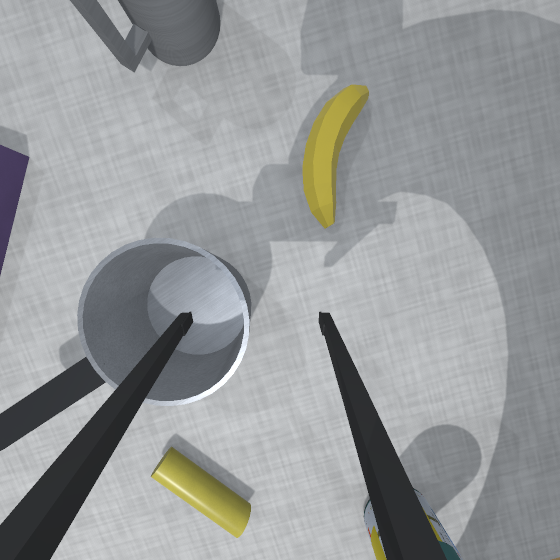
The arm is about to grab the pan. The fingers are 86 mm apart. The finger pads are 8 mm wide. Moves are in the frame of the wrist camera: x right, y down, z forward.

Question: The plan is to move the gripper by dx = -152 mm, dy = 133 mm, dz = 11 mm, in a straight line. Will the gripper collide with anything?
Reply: Yes.

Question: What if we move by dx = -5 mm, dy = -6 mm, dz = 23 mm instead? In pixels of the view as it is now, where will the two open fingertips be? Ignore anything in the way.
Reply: (198, 303) and (307, 303)

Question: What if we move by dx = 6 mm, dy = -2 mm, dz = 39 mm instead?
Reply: (217, 306) and (317, 306)
